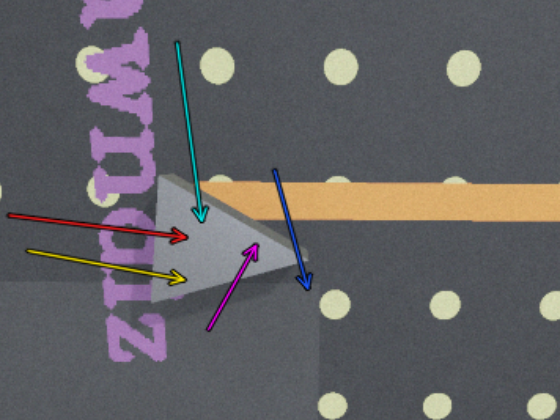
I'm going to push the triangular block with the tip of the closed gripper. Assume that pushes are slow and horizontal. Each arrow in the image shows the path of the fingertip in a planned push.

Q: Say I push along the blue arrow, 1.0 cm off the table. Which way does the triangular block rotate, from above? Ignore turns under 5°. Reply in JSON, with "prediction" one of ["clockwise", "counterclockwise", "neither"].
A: {"prediction": "clockwise"}
